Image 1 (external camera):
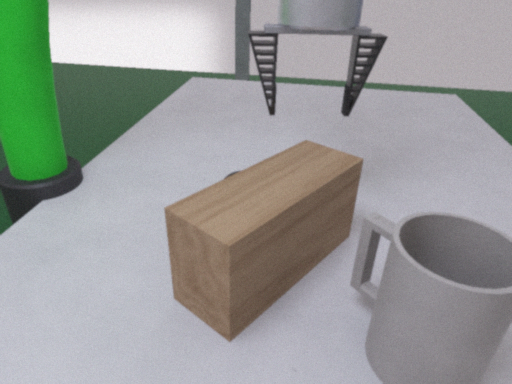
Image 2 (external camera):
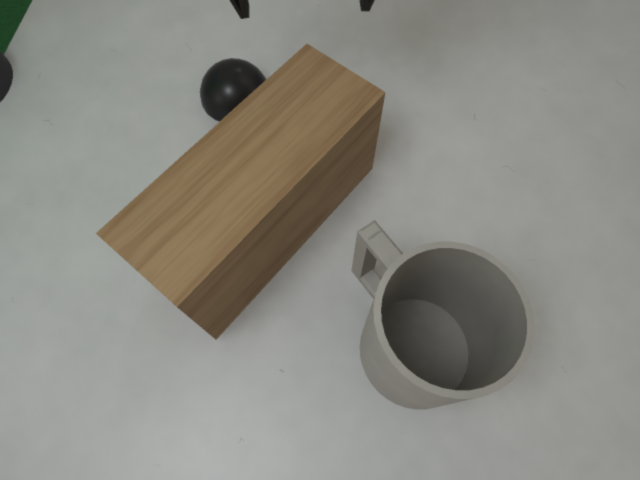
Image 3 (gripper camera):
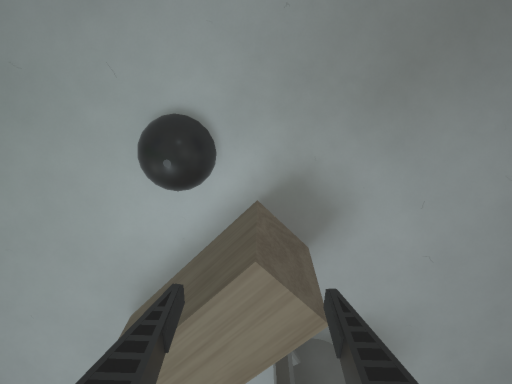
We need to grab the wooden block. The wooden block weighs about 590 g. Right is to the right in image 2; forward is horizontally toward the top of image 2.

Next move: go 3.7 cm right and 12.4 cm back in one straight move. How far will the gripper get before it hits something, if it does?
All the way
